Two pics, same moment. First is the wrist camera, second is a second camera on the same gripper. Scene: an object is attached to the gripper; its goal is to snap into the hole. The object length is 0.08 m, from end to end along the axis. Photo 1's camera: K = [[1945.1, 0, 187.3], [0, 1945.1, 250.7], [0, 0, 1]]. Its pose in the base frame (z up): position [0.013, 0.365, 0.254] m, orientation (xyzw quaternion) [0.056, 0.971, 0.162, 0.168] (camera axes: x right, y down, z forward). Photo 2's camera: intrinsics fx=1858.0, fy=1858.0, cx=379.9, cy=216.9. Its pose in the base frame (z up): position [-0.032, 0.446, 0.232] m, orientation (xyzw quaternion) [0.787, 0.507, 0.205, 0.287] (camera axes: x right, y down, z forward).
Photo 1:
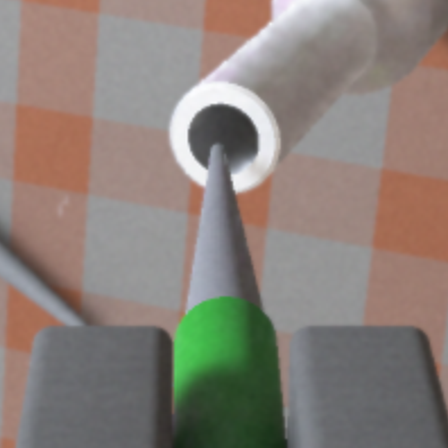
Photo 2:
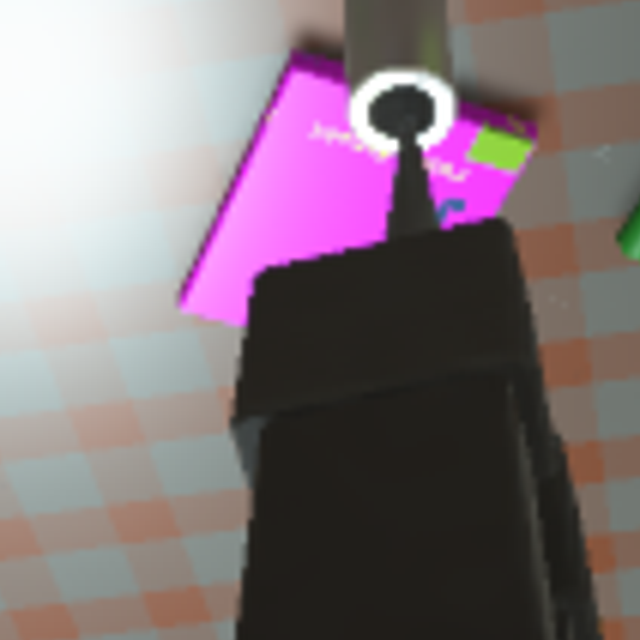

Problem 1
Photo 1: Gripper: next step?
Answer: Swing the object's tail end 18 degrees left and 3 degrees up in the image, pivoting on its tip. Move the object 0.6 mm up in the image. Then push it straight in.
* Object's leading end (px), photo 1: (217, 150)
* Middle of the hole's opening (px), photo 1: (223, 139)
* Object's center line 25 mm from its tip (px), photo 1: (222, 261)
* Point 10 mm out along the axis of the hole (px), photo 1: (189, 172)
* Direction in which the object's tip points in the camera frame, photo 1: [0.00, -0.39, 0.92]
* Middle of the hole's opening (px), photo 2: (402, 112)
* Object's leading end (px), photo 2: (408, 121)
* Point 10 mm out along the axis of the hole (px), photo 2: (406, 180)
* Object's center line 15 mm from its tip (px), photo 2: (411, 181)
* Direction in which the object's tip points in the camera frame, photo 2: [0.00, -0.39, 0.92]
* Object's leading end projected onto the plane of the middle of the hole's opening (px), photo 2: (408, 112)
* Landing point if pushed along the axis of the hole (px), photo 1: (222, 145)
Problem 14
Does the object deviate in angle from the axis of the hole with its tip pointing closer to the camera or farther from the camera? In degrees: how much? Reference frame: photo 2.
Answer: 18 degrees farther
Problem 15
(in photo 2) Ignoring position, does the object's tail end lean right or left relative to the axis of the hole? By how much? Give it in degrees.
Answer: 1 degree left
